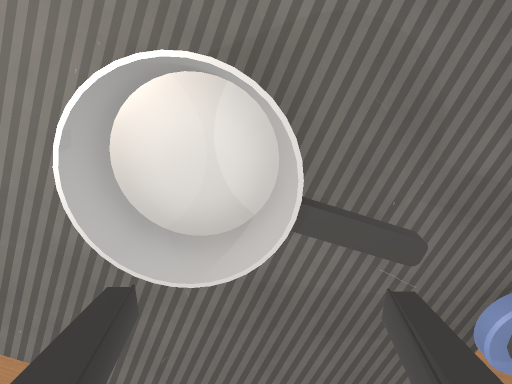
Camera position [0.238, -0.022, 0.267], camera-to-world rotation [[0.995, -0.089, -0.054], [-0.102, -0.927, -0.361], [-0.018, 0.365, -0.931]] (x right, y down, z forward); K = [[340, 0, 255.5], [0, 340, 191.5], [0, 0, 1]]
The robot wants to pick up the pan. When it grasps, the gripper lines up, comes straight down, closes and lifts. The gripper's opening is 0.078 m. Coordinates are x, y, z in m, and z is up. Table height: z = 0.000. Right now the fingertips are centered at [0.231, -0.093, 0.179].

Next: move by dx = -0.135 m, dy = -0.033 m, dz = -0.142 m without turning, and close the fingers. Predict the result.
It swings in the fingers, since they grip too far from its center of mass.
